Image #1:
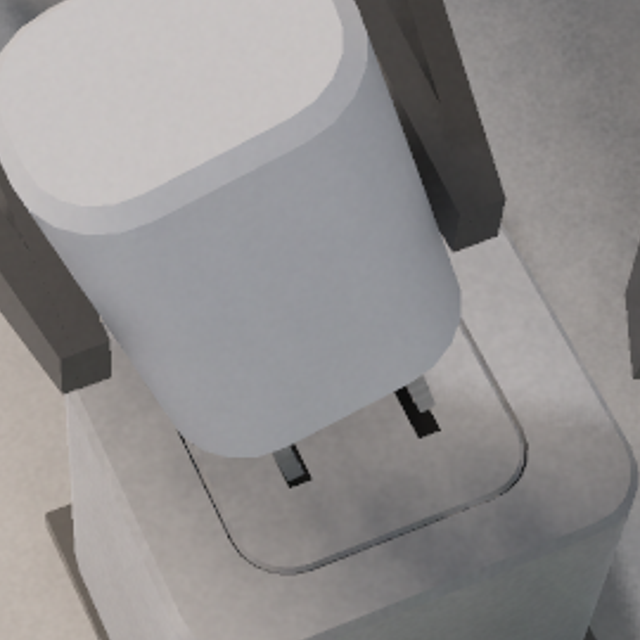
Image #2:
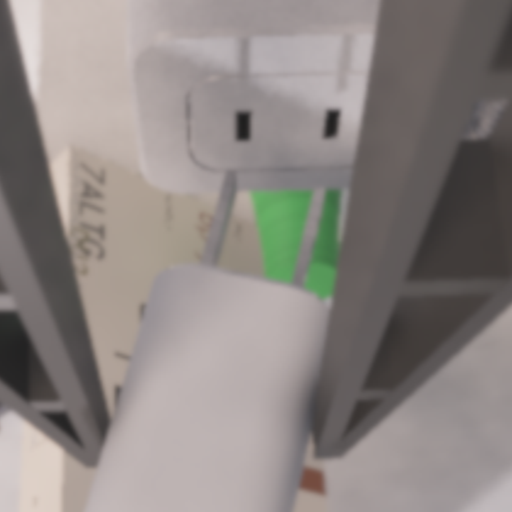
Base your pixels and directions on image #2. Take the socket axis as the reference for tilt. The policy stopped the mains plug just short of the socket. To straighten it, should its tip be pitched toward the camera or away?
Its tip should be pitched toward the camera.
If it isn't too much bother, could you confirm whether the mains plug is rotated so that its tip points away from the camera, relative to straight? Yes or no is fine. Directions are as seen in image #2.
Yes
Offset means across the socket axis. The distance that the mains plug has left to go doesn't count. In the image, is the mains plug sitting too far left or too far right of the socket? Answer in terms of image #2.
Left
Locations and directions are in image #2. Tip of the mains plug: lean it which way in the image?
Left
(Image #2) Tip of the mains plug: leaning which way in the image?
Right
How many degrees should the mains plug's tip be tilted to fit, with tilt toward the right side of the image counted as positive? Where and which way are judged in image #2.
-16°
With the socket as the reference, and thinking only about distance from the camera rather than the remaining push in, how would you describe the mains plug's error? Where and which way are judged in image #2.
Further from the camera than the target
